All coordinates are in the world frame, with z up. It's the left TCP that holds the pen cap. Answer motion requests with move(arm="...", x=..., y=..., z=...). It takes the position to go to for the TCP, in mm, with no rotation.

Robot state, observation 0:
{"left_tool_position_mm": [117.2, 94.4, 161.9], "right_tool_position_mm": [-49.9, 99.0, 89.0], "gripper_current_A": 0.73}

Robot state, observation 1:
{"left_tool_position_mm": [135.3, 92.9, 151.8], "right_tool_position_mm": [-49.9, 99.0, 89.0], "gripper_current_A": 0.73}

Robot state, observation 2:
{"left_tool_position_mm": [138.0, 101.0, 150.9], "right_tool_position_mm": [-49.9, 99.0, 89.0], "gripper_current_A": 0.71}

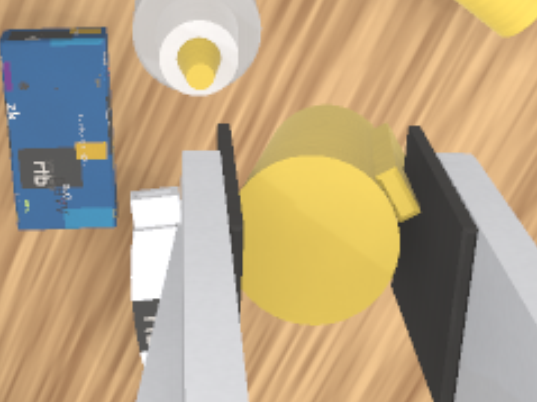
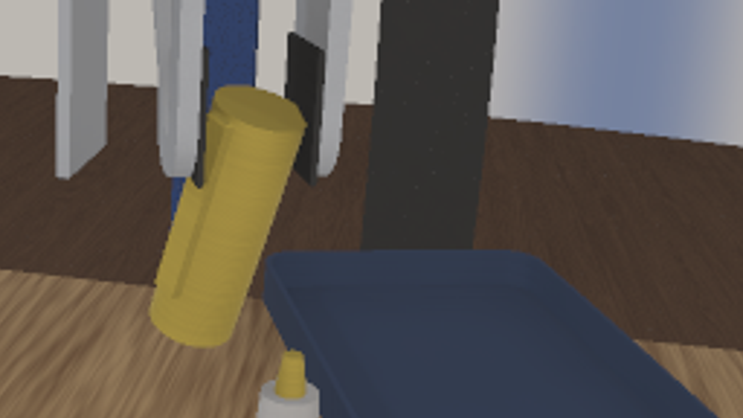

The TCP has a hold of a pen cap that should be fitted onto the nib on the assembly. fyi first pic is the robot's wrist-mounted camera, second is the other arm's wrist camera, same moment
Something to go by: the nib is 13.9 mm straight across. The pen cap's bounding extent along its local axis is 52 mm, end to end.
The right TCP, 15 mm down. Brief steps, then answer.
Now at [-49.9, 99.0, 89.0]
Move by [0.0, 0.0, -15.0]
x: -49.9 + 0.0 = -49.9
y: 99.0 + 0.0 = 99.0
z: 89.0 - 15.0 = 74.0
So: move(arm="right", x=-49.9, y=99.0, z=74.0)

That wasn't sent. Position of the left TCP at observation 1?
[135.3, 92.9, 151.8]

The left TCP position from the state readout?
[138.0, 101.0, 150.9]
